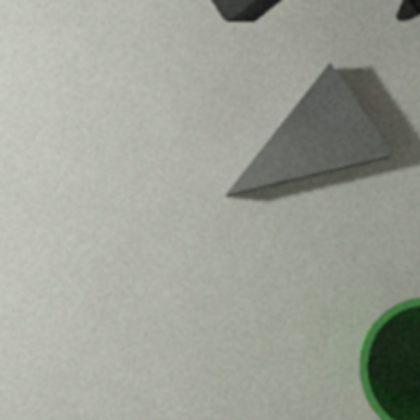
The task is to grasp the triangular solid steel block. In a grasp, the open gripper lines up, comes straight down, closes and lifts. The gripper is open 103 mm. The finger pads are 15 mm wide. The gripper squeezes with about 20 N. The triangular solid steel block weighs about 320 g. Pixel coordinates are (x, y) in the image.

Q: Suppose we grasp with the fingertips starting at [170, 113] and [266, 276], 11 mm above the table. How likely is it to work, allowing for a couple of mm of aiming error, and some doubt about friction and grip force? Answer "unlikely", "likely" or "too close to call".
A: too close to call
